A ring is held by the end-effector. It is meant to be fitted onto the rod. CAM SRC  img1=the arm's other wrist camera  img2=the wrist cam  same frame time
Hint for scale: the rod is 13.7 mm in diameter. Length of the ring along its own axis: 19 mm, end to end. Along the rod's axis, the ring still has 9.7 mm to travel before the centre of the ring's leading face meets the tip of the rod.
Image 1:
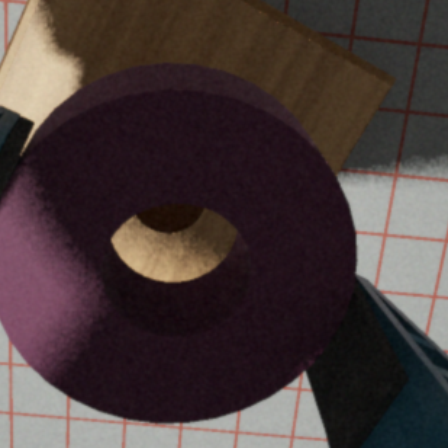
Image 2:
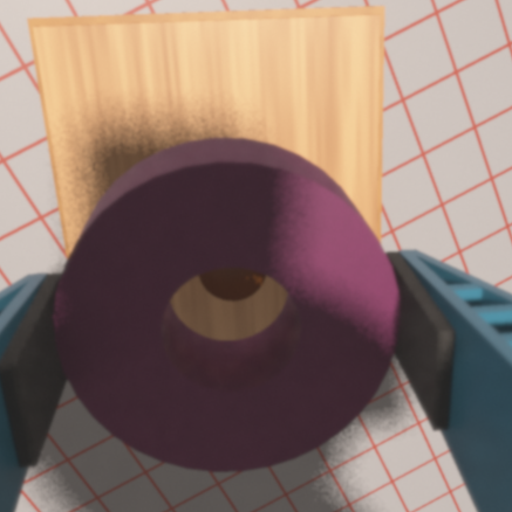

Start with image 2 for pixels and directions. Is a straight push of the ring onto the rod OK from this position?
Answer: Yes. It's lined up and straight, so slide it straight on.
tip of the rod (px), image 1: (168, 199)
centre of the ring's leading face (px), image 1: (174, 223)
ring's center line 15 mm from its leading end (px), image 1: (176, 261)
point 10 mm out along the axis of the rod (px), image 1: (169, 221)
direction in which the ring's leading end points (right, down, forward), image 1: [-0.11, -0.40, 0.91]
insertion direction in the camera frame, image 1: [-0.12, -0.42, 0.90]
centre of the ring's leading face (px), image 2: (228, 286)
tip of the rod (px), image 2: (232, 269)
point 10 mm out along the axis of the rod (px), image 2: (233, 288)
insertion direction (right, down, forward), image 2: [-0.10, -0.38, 0.92]
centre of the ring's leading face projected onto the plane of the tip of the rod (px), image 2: (228, 269)
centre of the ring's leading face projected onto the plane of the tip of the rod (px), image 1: (172, 202)
